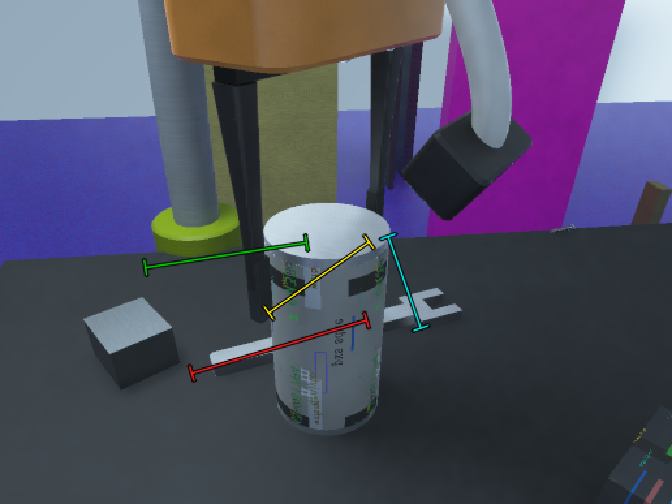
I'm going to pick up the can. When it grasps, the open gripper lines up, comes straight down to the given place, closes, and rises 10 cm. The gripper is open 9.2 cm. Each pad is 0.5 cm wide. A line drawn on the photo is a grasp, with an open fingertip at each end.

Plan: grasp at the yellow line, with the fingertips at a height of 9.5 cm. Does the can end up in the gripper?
Yes
